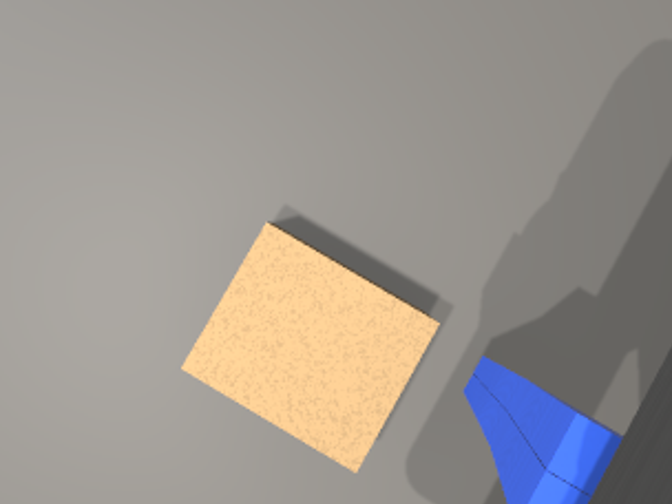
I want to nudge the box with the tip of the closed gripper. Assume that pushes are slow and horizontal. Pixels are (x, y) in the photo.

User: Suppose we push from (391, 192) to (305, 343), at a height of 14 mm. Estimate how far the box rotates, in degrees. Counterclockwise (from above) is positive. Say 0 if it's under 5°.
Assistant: 0
